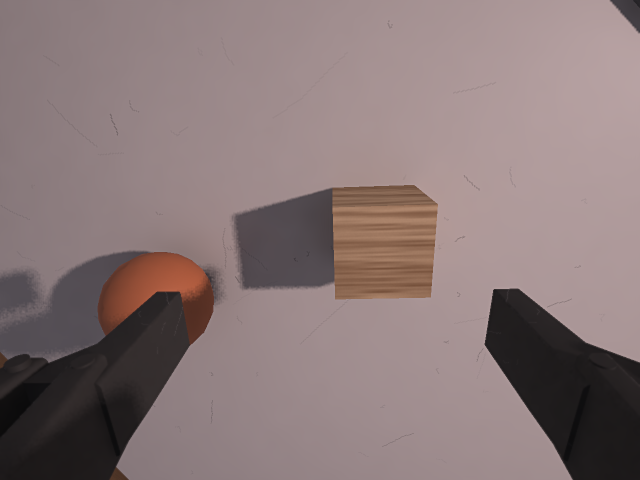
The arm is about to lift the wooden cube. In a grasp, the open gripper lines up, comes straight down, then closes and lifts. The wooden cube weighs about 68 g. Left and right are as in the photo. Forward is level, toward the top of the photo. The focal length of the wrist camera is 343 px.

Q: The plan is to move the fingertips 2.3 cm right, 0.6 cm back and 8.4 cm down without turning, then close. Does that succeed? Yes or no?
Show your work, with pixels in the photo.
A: Open fingertips: [284, 249] and [463, 247]
Their height above the table: 2.1 cm
Way in: clear.
The fingers overlap it by 2.7 cm from their tips.
Width at the pads: 4.7 cm
Once gripped, the pads press on it head-on.
Weight: about 68 g
Center of mass: [377, 238], 0.7 cm horizontally from the middle of where it's gripped
The pads can hold that.
Answer: Yes
